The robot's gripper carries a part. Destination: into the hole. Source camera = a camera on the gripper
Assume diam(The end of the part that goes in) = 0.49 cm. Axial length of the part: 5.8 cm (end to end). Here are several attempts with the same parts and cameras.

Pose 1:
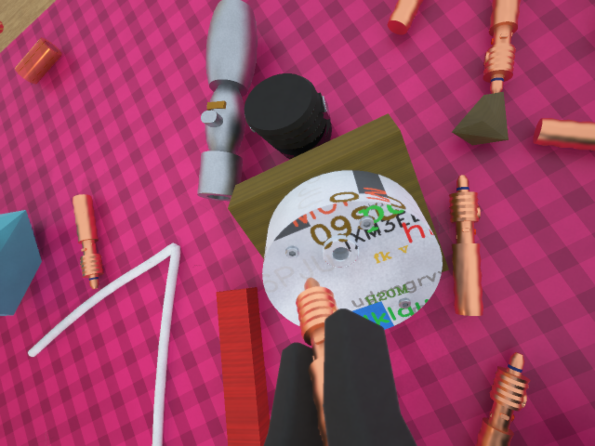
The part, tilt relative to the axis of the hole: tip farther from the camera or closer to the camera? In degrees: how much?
Closer, 3.6°
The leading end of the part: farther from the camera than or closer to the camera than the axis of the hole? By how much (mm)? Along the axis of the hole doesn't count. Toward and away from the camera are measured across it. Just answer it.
0 mm
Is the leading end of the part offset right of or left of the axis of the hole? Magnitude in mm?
Left, 11 mm
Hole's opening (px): x=340, y=254

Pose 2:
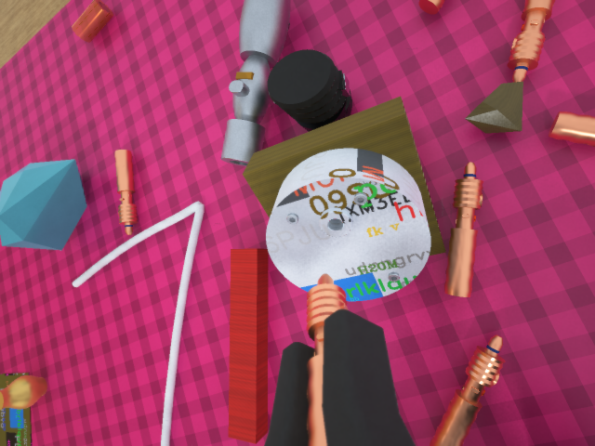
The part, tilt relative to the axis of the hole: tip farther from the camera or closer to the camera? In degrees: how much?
Farther, 0.7°
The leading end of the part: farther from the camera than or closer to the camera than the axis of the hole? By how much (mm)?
Closer, 1 mm
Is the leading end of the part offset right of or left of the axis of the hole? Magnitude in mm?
Left, 1 mm
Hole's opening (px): x=335, y=225

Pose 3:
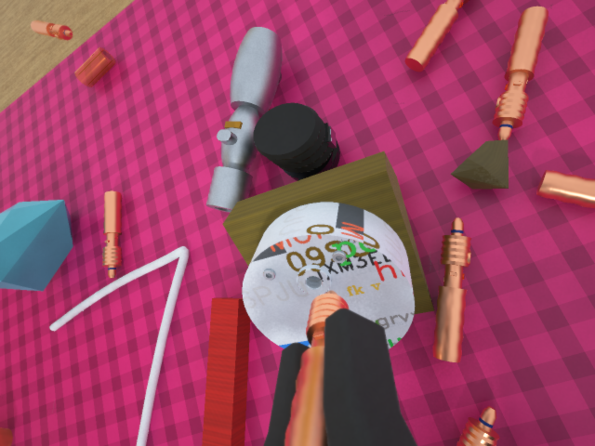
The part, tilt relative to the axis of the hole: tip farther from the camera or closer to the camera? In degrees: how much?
Farther, 8.5°
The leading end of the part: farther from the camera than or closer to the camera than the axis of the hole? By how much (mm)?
Closer, 5 mm
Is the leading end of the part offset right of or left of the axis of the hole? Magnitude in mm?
Right, 6 mm
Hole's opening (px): x=313, y=282

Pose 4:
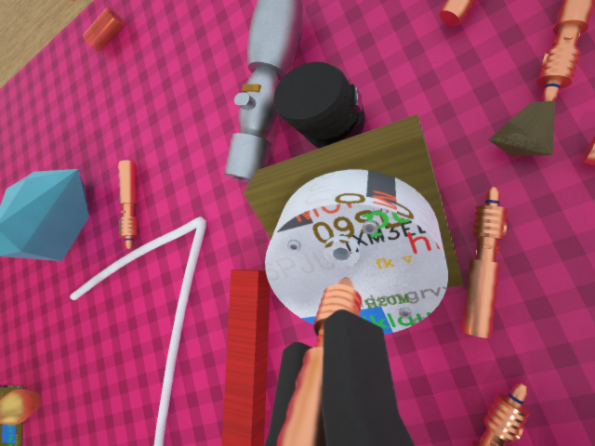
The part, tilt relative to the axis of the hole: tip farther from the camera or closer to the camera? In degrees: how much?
Farther, 2.2°
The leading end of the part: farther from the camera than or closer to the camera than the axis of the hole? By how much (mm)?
0 mm
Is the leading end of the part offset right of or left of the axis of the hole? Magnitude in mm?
Right, 3 mm
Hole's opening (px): x=341, y=254

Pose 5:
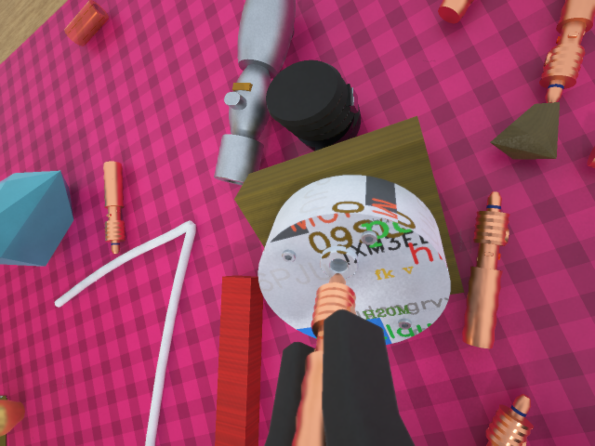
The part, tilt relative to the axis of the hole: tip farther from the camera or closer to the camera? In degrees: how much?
Closer, 0.1°
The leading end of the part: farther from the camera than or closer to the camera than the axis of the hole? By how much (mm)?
0 mm
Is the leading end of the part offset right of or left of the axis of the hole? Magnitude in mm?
0 mm
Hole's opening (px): x=338, y=265

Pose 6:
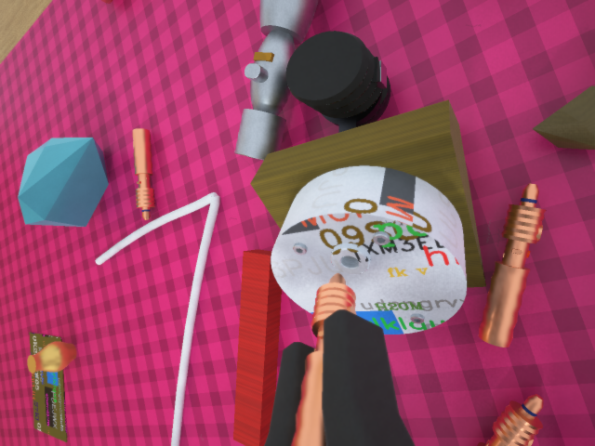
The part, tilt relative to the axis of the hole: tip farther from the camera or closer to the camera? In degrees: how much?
Farther, 8.7°
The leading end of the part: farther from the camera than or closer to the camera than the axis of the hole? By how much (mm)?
Farther, 2 mm
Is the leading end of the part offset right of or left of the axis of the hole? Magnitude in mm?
Left, 2 mm
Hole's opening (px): x=349, y=262

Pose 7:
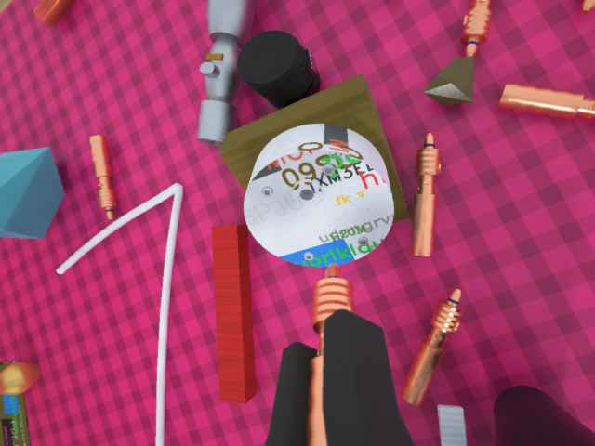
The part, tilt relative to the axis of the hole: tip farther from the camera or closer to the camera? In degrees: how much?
Closer, 5.2°
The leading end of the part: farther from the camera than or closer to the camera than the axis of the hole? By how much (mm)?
Closer, 6 mm
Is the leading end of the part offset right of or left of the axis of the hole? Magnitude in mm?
Right, 10 mm
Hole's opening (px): x=307, y=195

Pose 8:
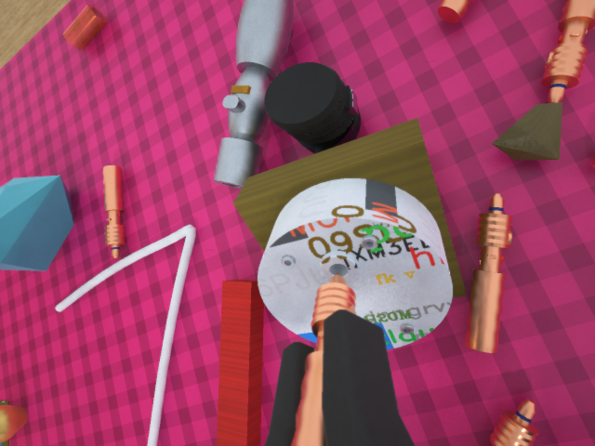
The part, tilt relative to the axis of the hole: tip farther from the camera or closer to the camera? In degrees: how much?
0.0°
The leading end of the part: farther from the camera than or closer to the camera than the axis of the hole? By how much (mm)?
0 mm
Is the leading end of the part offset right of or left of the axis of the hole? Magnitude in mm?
0 mm
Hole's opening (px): x=338, y=270
